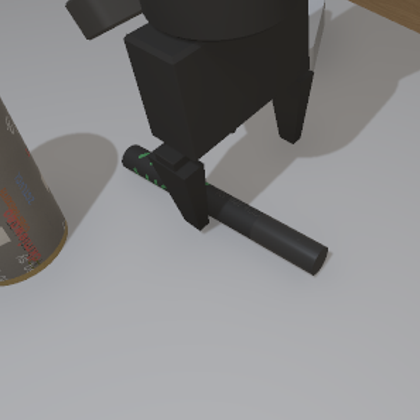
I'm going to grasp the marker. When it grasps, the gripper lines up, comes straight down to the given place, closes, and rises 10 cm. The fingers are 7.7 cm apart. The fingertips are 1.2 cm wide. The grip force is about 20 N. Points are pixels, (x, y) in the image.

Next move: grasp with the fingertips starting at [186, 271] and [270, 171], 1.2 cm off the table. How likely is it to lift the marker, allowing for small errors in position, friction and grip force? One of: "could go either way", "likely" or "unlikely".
could go either way
